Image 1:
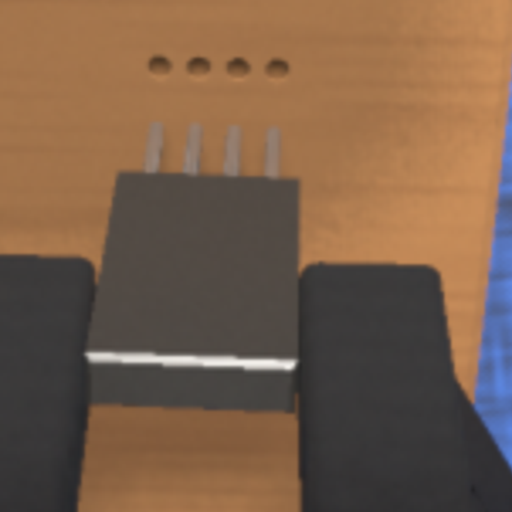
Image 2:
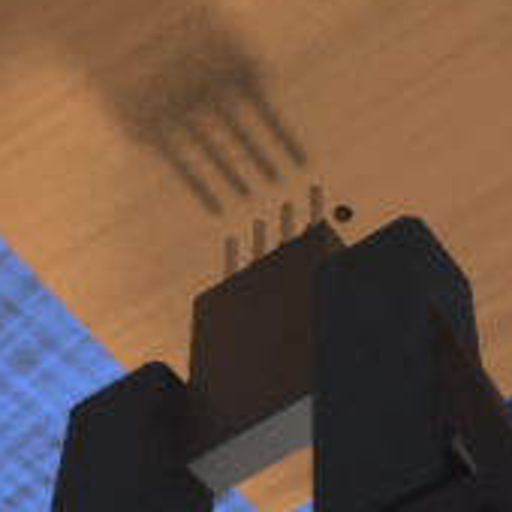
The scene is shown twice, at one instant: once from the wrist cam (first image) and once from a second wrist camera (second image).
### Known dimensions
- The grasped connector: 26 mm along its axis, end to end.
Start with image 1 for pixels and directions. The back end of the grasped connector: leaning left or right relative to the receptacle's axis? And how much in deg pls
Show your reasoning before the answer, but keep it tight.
Tip at (215, 130)
20 mm back along its center line: (197, 319)
If it were straight, that would be at (207, 320)
The difference has a component of 10.9 px left
At about 18.0 px/mm, that's 10.9 / 18.0 = 0.6 mm
Its back end leans asin(0.6 / 20) = 2° that way, so its tip points right
So: Left, 2 degrees

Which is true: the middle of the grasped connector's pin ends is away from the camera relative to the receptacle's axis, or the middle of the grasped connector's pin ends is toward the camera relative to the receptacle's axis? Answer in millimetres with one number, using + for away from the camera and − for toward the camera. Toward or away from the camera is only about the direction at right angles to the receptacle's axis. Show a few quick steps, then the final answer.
Image 1: tip at (215, 130), receptacle at (218, 69)
Image 2: tip at (273, 216), receptacle at (300, 238)
Let g be the gap along the axis, d the offset away from image 1's camera, and s the offset to the right in image 1
s ≈ -0.1 mm
In image 1 it looks 4.0 mm out along the axis: 0.5 g + 0.87 d = 4.0
In image 2 it looks -1.5 mm out along the axis: 0.55 g - 0.68 d + 0.49 s = -1.5
Solving: g = 1.8 mm, d = 3.6 mm
So: 3.6
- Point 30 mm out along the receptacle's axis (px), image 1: (207, 364)
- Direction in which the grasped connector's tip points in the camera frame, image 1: [0.02, -0.50, 0.86]
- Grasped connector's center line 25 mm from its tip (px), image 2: (273, 431)
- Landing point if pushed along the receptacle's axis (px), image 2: (274, 203)
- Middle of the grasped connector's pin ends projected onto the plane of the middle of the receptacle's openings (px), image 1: (215, 116)
